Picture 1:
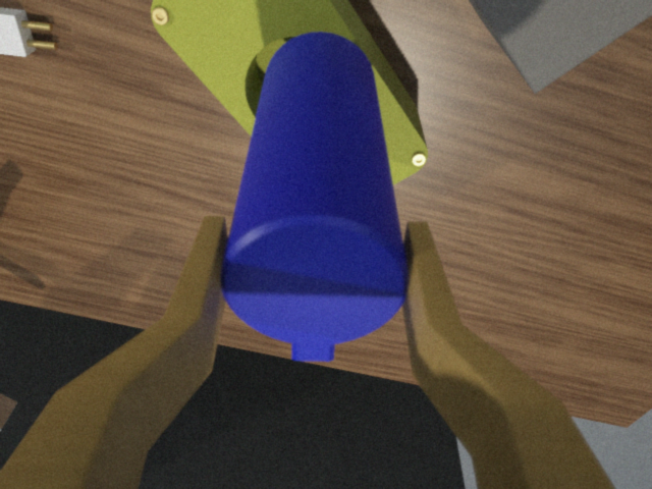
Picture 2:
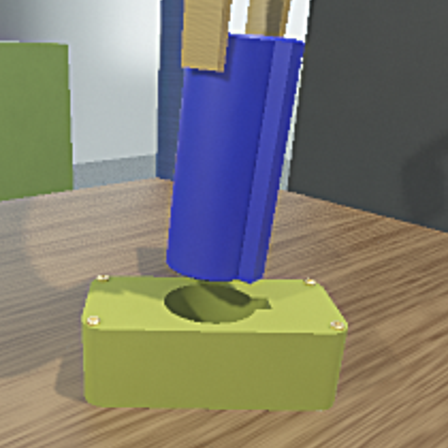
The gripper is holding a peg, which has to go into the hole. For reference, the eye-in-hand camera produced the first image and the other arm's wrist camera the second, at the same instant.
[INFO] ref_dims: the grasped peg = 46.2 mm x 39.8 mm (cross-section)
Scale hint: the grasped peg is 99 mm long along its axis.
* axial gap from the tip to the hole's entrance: 13.3 mm

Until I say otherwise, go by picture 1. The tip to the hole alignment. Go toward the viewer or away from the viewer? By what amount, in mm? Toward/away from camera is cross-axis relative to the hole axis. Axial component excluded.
9.1 mm away

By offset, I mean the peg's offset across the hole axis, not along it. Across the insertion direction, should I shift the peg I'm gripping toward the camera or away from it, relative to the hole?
I should shift it away from the camera.

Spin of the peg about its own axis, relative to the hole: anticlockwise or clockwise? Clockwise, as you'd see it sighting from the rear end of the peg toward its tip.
clockwise
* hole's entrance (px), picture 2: [209, 302]
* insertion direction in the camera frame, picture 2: [-0.02, 0.91, 0.41]
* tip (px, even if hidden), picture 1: [319, 87]
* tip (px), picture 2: [207, 266]
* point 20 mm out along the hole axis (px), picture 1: [294, 114]
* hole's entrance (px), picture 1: [298, 92]
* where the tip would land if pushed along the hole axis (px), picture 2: [206, 292]

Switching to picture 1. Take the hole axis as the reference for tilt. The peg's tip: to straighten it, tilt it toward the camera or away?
Away, by 2.4°.

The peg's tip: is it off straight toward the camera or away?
Toward, by 2.4°.
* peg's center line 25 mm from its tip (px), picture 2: [214, 214]
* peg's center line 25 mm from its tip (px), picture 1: [319, 121]

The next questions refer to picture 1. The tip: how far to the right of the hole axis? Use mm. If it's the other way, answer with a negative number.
+7.4

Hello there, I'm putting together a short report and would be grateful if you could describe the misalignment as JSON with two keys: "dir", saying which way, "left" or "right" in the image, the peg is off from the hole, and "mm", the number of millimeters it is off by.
{"dir": "right", "mm": 7.4}
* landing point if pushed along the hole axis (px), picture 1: [321, 74]
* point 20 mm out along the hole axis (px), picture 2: [212, 261]

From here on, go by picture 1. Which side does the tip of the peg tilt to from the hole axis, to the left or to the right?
left

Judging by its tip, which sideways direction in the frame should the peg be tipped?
Right

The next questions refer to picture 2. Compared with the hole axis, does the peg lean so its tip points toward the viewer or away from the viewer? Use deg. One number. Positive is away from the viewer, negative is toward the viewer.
-0.5
